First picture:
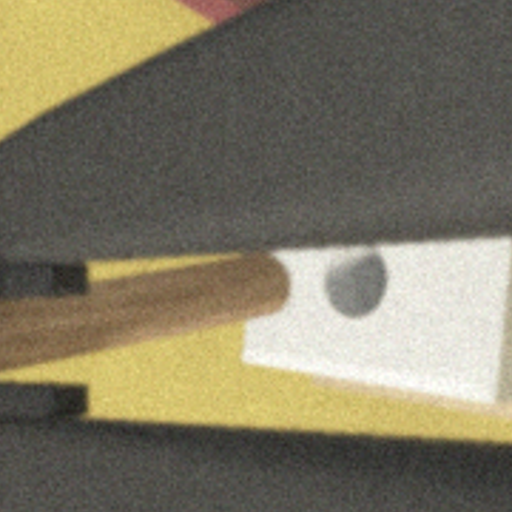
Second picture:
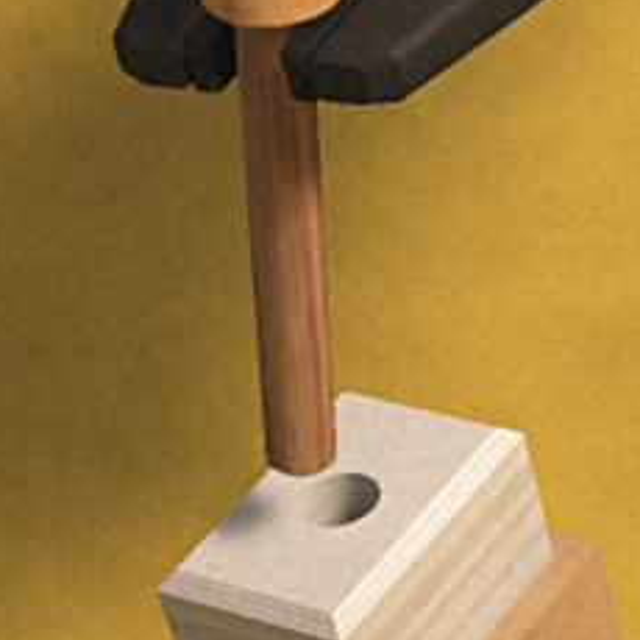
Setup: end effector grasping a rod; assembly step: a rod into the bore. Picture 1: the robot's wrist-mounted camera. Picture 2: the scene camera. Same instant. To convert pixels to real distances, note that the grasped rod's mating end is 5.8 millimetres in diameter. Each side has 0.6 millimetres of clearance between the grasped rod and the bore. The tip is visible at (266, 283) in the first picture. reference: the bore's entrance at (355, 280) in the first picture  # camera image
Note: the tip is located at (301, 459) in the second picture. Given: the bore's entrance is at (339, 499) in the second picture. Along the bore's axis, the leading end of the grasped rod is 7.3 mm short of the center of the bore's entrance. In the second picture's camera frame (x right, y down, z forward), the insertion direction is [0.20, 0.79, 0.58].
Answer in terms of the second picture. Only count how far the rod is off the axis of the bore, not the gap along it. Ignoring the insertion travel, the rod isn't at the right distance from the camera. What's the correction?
Move it farther from the camera.

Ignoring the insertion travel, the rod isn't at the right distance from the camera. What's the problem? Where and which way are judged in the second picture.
It's too close to the camera.

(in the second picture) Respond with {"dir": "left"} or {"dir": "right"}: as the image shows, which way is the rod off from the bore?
{"dir": "left"}

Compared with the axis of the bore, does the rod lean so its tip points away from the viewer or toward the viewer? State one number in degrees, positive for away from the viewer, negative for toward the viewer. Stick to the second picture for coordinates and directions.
-1

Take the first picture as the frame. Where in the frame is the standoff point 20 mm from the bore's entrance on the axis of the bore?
(195, 275)

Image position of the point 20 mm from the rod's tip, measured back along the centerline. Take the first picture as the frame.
(122, 311)

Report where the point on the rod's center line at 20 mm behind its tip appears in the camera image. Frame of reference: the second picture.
(287, 246)

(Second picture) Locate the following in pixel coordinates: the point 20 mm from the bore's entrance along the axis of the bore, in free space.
(282, 305)

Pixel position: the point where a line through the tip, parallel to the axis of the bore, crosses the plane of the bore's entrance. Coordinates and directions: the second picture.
(322, 528)

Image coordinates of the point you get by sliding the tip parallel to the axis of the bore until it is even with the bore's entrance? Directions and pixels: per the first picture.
(322, 285)
